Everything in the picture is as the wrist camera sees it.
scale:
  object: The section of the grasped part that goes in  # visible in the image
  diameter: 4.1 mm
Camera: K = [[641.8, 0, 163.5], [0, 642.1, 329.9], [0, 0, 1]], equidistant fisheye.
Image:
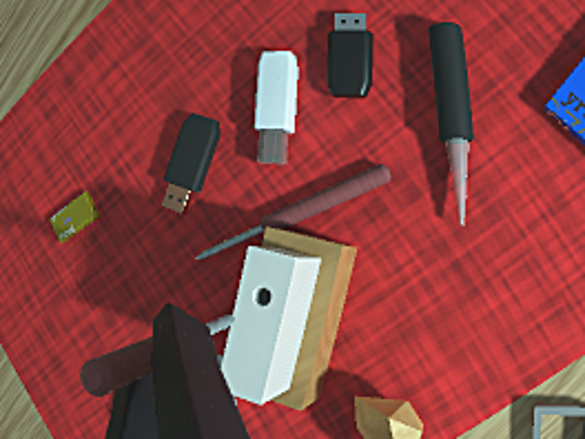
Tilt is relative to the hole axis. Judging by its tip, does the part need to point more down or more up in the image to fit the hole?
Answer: down
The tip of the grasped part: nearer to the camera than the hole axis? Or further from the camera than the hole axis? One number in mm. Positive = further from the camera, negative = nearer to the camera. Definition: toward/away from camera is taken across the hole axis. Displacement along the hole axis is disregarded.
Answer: 11.1
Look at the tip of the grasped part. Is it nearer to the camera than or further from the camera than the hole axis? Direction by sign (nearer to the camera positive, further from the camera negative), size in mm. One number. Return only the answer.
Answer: -11.1
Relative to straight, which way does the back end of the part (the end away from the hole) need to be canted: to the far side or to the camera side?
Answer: Far side
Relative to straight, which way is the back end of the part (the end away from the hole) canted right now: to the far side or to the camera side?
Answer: Camera side
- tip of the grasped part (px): (234, 317)
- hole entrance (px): (262, 296)
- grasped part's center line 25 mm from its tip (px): (210, 328)
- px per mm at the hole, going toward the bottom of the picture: 2.8
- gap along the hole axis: 1.8 mm
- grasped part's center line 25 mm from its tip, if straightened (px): (205, 323)
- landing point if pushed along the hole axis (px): (236, 317)
